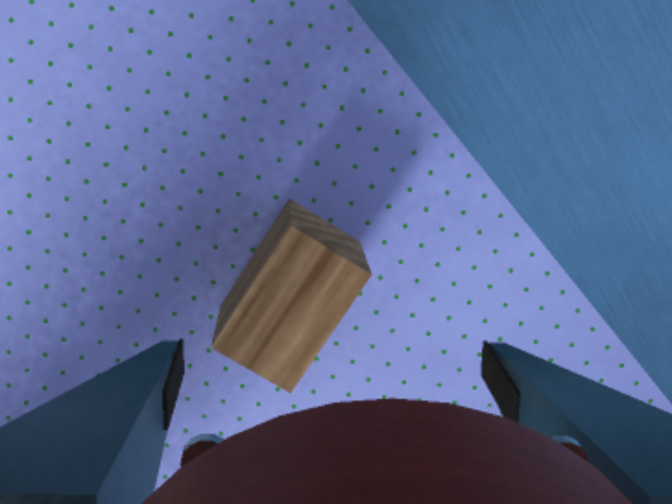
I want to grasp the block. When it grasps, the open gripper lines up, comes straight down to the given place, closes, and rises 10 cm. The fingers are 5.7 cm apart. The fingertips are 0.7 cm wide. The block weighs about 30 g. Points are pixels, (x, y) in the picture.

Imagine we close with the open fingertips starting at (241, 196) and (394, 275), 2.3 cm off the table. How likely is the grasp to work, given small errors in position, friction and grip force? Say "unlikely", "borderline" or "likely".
likely
